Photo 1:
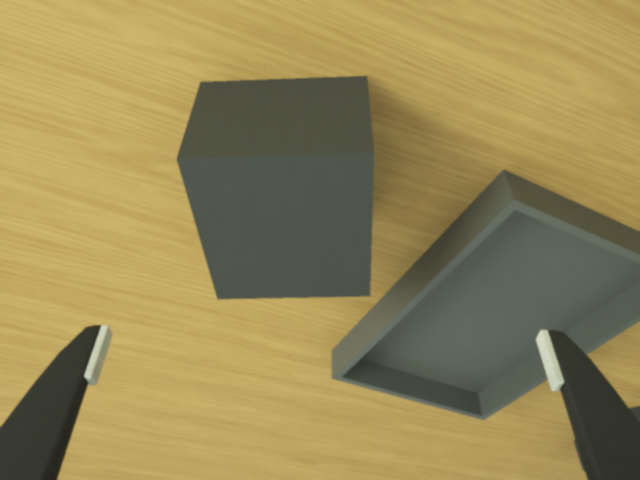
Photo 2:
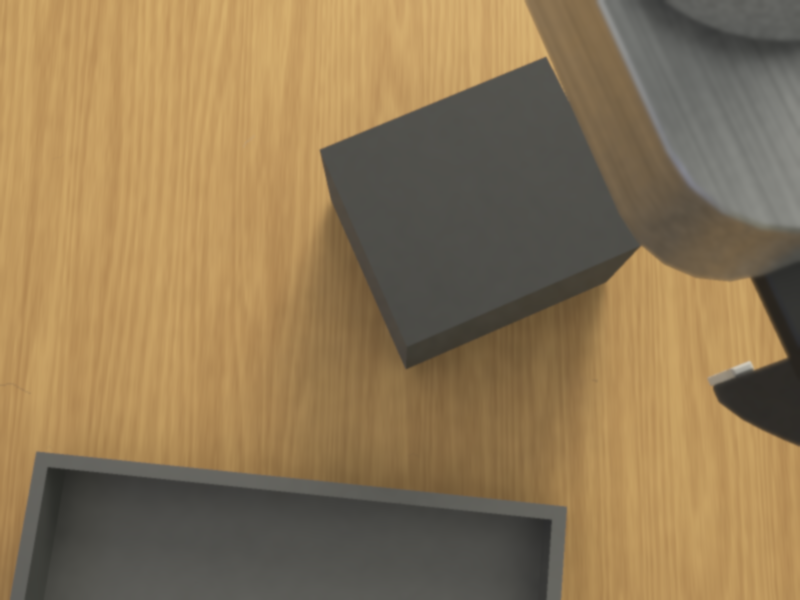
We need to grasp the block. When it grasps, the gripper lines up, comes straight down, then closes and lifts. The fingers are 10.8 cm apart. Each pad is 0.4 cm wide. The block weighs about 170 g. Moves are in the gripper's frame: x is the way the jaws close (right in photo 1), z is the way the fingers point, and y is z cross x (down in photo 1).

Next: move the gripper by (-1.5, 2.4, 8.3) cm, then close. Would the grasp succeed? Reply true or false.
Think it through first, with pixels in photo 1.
Open fingertips: (148, 188) and (426, 190)
Their height above the table: 1.6 cm
Way in: clear.
The fingers overlap it by 2.9 cm from their tips.
Width at the pads: 6.0 cm
Once gripped, the pads press on it head-on.
Weight: about 170 g
Center of mass: (288, 193), 0.4 cm horizontally from the middle of where it's gripped
The pads can hold that.
Answer: true

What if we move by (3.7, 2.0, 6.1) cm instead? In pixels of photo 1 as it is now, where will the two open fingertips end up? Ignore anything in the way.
(278, 220) and (583, 222)

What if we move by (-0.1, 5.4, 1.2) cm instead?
(162, 392) and (481, 395)

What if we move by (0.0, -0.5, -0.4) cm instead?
(101, 331) and (547, 336)

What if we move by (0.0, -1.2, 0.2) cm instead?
(99, 293) and (550, 298)
